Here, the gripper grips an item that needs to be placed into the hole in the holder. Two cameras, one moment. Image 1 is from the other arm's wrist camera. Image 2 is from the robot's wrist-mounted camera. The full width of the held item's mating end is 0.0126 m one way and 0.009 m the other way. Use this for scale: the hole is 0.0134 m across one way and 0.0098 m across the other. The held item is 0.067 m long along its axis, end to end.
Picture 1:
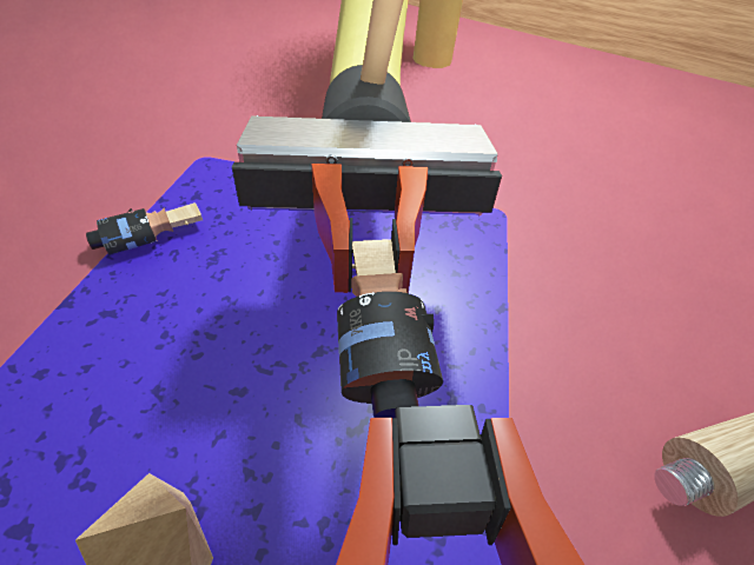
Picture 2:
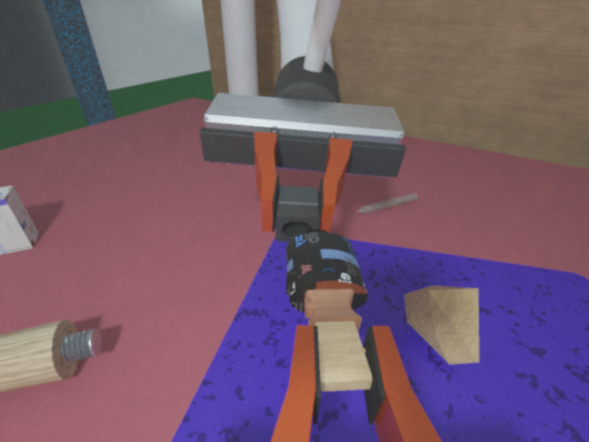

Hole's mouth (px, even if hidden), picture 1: [432, 423]
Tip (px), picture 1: [396, 415]
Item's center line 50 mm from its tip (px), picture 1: [376, 278]
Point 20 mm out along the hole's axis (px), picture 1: [422, 362]
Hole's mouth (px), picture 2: [297, 230]
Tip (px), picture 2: [316, 237]
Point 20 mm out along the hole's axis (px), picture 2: [296, 264]
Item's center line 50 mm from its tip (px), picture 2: [335, 332]
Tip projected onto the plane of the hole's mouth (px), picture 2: [316, 232]
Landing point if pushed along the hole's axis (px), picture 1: [397, 425]
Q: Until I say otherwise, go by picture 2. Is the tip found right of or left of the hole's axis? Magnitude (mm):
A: Right, 9 mm
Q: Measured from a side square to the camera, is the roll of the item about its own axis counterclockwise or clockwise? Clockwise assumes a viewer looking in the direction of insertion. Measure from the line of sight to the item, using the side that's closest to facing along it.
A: Clockwise
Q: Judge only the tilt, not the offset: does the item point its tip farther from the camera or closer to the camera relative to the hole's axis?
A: Farther
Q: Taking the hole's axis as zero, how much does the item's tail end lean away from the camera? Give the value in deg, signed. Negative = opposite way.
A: -7
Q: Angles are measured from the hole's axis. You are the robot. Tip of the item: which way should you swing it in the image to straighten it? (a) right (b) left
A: a
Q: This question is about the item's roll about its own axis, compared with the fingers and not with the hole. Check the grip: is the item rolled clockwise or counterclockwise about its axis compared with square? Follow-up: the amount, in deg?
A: Clockwise, 2°
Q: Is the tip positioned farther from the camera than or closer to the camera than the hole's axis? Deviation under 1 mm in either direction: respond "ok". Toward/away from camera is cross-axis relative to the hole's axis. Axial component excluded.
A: Farther
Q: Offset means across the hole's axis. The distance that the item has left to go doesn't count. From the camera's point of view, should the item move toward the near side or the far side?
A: Toward the near side.
